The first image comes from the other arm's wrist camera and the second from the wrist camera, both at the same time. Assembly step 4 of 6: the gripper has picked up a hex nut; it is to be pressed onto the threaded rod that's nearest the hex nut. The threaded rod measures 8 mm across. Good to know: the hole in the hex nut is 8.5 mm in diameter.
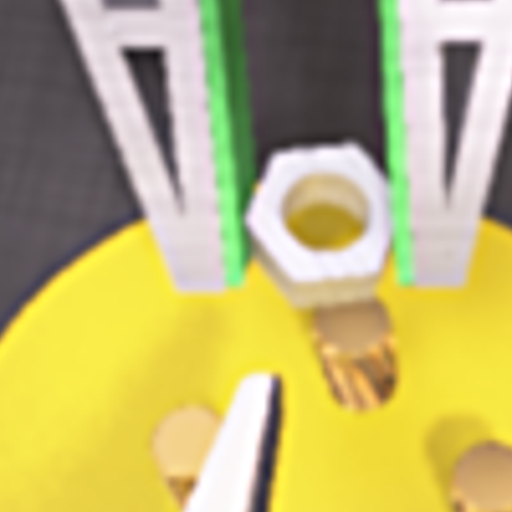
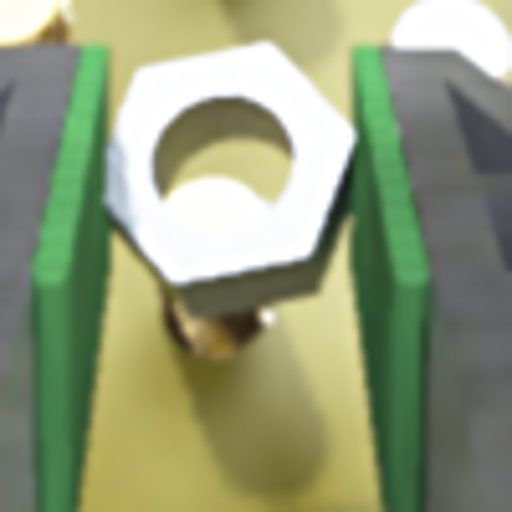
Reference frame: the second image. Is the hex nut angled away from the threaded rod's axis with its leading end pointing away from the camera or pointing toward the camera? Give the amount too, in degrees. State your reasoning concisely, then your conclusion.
Leading end at (238, 207)
10 mm back along its center line: (214, 137)
If it were straight, that would be at (238, 146)
The difference has a component of 9.9 px away from the camera
At about 17.26 px/mm, that's 9.9 / 17.26 = 0.6 mm
Its top leans asin(0.6 / 10) = 3° that way, so its leading end points toward the camera
So: 3° toward

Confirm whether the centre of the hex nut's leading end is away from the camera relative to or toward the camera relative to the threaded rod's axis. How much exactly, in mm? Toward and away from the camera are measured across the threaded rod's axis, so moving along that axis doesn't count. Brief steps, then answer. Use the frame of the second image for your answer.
The second image: leading end at (238, 207), threaded rod at (213, 235)
The first image: leading end at (323, 242), threaded rod at (351, 320)
Let g be the gap along the axis, d the offset away from the second image's camera, and s the offset to the right in the second image
s ≈ 1.5 mm
In the second image it looks 1.6 mm out along the axis: 0.32 g + 0.95 d - 0.02 s = 1.6
In the first image it looks 7.8 mm out along the axis: 0.44 g - 0.88 d + 0.17 s = 7.8
Solving: g = 12.3 mm, d = -2.4 mm
So: 2.4 mm toward

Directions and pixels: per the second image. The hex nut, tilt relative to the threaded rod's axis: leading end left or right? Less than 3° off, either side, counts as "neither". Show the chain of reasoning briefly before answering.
Leading end at (238, 207)
10 mm back along its center line: (214, 137)
If it were straight, that would be at (238, 146)
The difference has a component of 24.1 px left
At about 18.35 px/mm, that's 24.1 / 18.35 = 1.3 mm
Its top leans asin(1.3 / 10) = 7° that way, so its leading end points right
So: right

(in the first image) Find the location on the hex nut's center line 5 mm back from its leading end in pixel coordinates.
(325, 220)

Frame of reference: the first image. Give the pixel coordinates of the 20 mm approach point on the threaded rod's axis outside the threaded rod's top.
(331, 226)

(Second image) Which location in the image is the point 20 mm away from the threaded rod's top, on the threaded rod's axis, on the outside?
(210, 120)

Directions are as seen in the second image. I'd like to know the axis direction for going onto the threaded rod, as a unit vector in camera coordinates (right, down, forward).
[0.00, 0.45, 0.89]

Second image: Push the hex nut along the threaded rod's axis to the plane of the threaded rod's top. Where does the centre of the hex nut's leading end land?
(237, 272)

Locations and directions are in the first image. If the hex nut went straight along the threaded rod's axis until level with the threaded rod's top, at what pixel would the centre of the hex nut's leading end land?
(336, 299)

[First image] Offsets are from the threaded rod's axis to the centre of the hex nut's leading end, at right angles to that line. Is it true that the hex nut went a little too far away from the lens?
Yes

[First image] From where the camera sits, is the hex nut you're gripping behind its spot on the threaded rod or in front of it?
Behind
